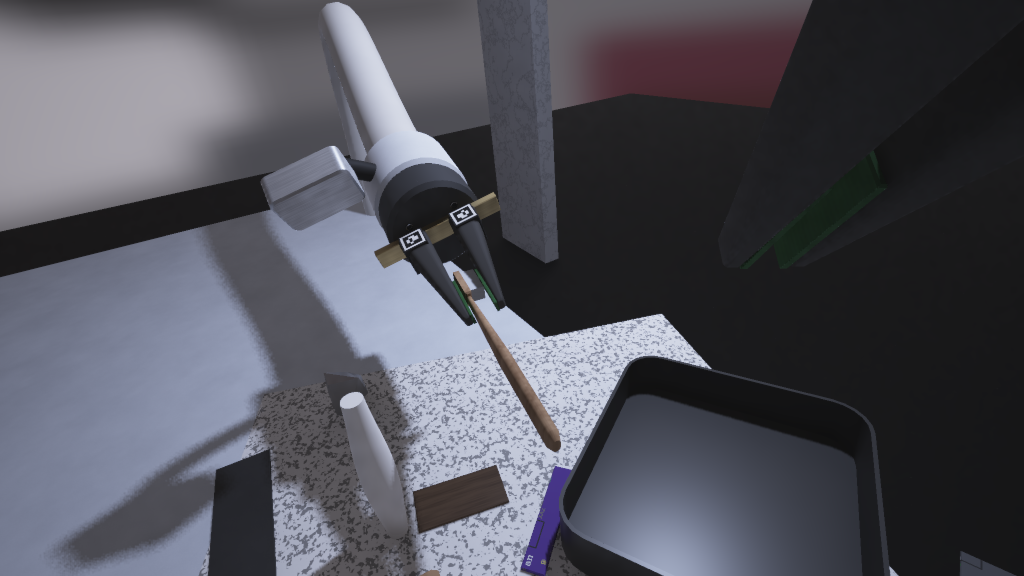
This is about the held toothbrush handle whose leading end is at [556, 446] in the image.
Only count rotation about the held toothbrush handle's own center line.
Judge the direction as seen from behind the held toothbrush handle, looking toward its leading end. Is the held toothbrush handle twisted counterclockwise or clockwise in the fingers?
counterclockwise
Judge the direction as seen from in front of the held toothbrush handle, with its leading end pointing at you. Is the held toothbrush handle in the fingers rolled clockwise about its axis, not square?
yes
